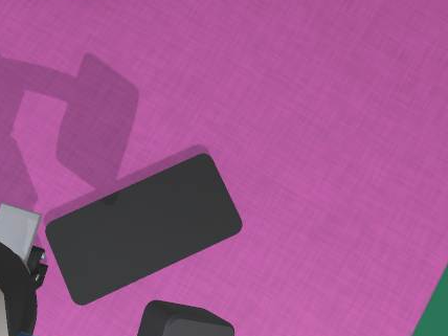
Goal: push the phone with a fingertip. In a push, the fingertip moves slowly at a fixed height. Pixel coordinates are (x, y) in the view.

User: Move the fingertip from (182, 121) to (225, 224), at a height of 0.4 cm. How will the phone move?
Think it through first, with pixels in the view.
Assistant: In the view, it goes mostly down.
The center of mass is at (144, 227).
The push's line passes right of the center of mass.
Pushing down, right of the center of mass, turns it clockwise.
Answer: It slides, and turns clockwise by about 40° (seen from above).
